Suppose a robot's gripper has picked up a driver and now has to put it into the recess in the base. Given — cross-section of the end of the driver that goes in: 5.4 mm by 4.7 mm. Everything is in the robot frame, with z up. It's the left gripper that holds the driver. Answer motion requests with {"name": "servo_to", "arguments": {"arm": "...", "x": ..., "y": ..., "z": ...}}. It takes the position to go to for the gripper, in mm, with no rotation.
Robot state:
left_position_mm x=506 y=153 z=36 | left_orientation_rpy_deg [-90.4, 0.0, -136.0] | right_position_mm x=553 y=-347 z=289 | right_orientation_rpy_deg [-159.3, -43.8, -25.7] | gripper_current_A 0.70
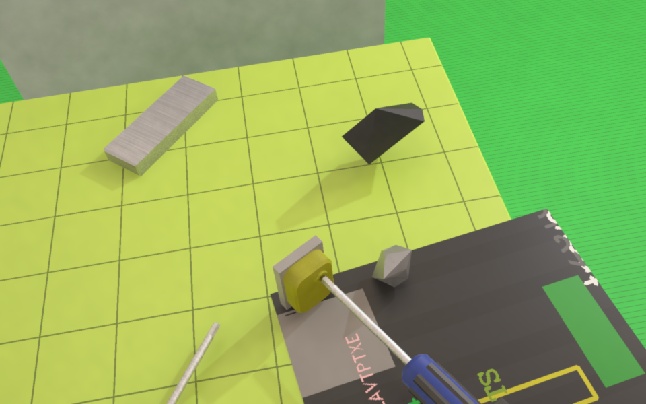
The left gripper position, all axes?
x=506 y=153 z=36
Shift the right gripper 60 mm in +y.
{"name": "servo_to", "arguments": {"arm": "right", "x": 553, "y": -287, "z": 289}}
